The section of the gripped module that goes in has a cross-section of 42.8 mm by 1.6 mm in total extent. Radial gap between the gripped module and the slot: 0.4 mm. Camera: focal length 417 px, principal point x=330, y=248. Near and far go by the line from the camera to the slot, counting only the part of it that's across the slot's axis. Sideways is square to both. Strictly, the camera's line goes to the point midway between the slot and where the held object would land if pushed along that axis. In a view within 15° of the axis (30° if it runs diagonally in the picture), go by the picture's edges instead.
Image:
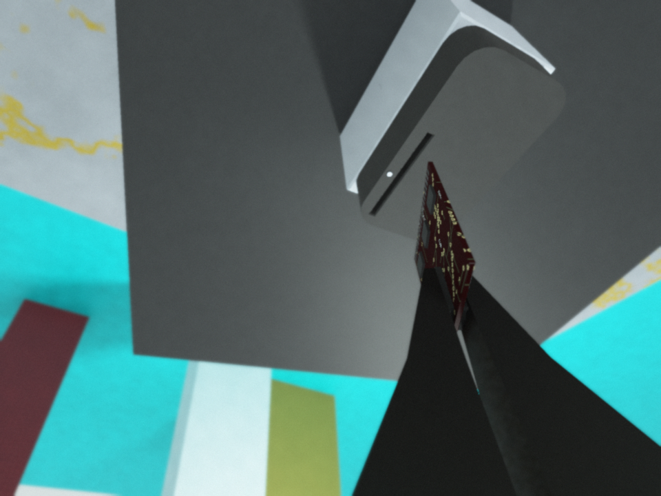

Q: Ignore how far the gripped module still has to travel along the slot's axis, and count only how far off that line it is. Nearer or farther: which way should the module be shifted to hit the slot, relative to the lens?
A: Nearer
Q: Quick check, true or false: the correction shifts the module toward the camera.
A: True
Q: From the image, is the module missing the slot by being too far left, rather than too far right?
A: No
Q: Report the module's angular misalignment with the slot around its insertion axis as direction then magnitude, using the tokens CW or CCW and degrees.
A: CCW 27
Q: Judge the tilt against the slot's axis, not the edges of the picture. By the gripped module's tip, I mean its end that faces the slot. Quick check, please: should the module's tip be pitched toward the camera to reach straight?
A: Yes
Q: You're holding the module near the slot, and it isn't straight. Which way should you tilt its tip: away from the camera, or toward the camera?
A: toward
